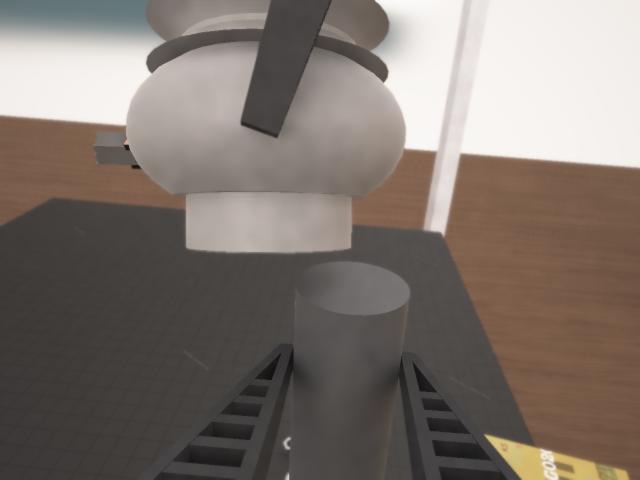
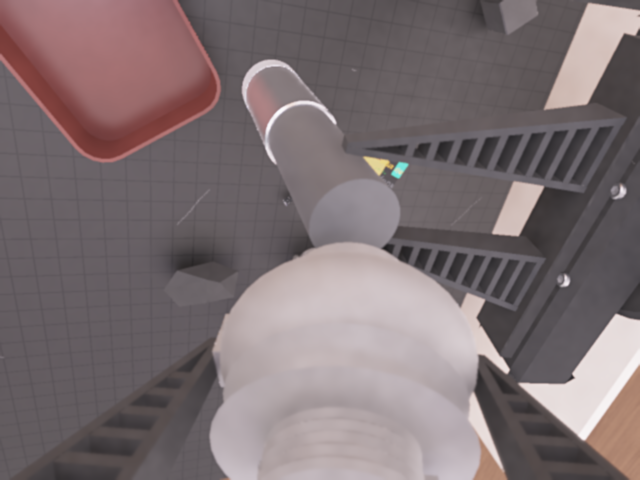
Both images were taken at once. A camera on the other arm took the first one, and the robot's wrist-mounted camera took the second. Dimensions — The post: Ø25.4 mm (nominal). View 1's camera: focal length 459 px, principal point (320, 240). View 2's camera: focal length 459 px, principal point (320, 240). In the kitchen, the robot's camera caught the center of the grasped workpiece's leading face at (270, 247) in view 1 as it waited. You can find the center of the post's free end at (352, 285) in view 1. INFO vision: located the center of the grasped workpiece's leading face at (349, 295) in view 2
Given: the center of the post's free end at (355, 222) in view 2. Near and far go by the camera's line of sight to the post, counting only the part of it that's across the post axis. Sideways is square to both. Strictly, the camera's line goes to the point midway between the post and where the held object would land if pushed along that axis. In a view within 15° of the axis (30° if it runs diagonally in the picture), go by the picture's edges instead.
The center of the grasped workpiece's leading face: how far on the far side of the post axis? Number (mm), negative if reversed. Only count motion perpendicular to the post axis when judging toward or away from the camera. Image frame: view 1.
1.2
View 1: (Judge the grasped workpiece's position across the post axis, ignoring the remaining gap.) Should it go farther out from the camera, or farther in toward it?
Farther in toward the camera, 1.2 mm.
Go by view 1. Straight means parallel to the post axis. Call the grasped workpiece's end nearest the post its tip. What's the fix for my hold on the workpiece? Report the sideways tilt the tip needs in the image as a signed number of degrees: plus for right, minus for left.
-2°
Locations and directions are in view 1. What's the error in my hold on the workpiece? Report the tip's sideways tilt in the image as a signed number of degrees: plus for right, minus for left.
2°
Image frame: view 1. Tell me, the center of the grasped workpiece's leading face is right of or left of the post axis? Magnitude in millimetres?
Left, 18.6 mm
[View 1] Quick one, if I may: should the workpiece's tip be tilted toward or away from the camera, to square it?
Away
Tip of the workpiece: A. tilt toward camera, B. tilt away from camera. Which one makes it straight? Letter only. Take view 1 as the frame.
B
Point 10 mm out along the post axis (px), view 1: (356, 243)
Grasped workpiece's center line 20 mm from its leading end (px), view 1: (270, 155)
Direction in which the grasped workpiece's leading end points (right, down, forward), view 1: [-0.01, 1.00, 0.04]
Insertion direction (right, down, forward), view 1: [-0.05, 0.93, 0.37]
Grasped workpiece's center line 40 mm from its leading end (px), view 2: (343, 426)
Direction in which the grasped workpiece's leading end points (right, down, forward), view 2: [0.08, -0.55, 0.83]
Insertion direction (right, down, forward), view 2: [-0.26, -0.54, 0.80]
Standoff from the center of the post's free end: 7.6 mm
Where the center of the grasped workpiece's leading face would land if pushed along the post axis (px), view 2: (340, 278)
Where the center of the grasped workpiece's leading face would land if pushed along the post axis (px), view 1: (269, 278)
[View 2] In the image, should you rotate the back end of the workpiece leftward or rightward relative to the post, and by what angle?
Rightward, 18°
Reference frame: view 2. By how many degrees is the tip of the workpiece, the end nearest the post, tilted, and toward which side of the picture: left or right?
18° to the right
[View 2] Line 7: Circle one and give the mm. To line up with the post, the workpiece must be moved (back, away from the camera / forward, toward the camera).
Forward, toward the camera, 15.1 mm
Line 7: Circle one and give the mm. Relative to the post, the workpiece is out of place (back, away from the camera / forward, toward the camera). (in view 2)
Back, away from the camera, 15.1 mm
